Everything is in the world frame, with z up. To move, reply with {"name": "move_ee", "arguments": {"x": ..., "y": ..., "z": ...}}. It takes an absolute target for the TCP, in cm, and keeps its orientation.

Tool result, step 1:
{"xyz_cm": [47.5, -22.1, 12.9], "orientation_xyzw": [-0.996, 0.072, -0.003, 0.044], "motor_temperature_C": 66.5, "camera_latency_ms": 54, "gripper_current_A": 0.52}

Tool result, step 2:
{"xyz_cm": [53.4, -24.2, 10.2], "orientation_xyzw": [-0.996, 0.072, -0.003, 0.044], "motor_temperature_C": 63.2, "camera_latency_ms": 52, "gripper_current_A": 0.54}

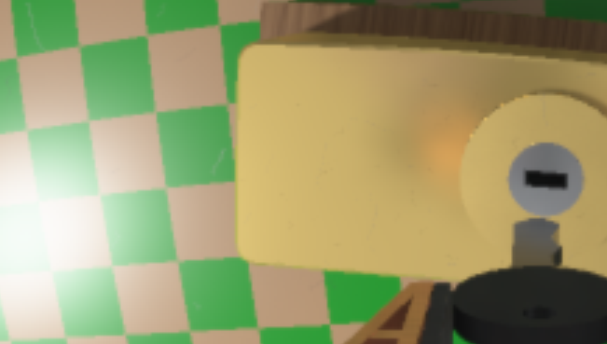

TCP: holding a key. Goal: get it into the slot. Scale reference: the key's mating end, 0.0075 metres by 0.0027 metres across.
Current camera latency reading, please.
52 ms
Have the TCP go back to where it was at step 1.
{"name": "move_ee", "arguments": {"x": 47.5, "y": -22.1, "z": 12.9}}
